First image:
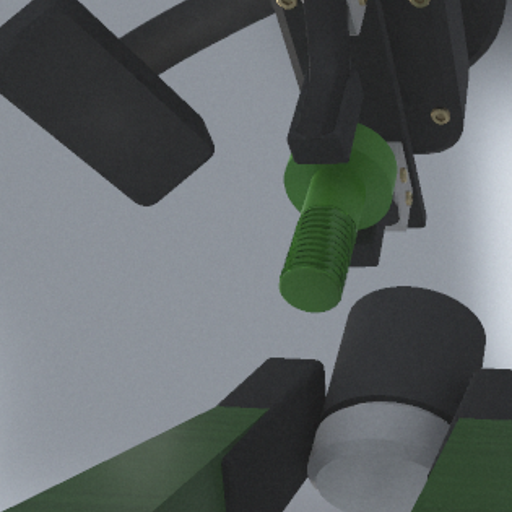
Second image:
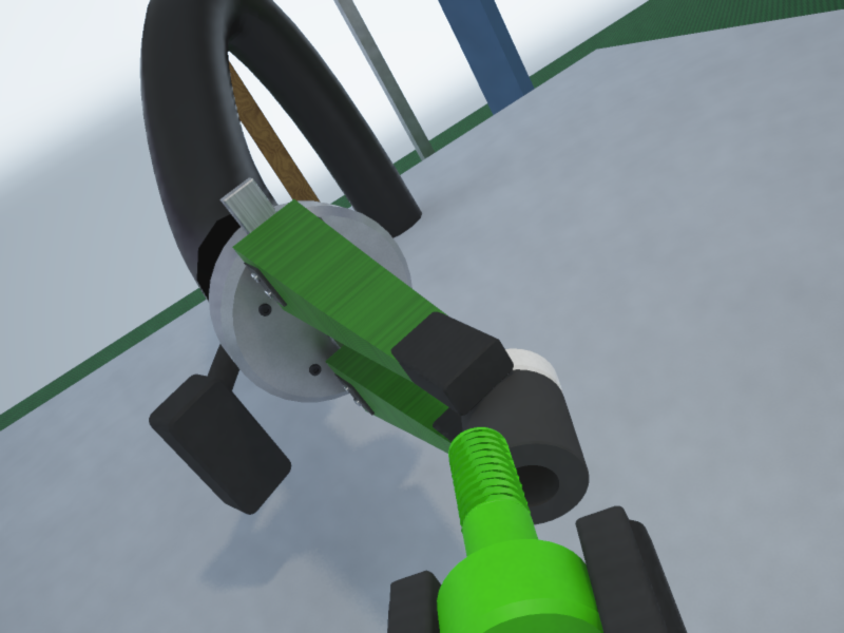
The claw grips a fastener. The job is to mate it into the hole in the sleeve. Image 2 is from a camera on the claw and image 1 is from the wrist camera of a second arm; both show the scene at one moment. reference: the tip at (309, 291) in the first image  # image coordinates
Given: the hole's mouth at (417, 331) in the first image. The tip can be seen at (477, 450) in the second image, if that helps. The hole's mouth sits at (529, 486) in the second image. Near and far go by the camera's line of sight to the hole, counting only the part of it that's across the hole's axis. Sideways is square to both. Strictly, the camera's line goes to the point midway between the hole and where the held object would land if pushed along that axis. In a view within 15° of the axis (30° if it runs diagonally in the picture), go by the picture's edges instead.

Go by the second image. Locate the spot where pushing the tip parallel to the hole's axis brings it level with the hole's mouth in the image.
(474, 427)
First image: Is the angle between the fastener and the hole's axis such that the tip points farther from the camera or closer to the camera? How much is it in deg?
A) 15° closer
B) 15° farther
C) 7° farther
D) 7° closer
D
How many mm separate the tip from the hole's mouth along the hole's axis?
6.7 mm
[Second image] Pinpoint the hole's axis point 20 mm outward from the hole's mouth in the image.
(546, 566)
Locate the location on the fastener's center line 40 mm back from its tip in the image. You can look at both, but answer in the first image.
(343, 173)
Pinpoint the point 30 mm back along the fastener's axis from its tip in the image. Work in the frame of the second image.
(509, 576)
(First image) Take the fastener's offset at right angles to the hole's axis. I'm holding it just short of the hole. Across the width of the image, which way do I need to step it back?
To the right.
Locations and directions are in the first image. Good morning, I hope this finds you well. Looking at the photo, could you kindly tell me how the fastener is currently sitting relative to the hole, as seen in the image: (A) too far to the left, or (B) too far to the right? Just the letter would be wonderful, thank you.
A
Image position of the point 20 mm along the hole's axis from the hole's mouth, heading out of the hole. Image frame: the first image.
(433, 256)
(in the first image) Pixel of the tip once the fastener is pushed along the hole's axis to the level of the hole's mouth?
(301, 318)
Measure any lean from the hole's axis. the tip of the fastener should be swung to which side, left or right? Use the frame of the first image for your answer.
left
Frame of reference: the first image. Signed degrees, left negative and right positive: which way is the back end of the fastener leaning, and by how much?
-2°
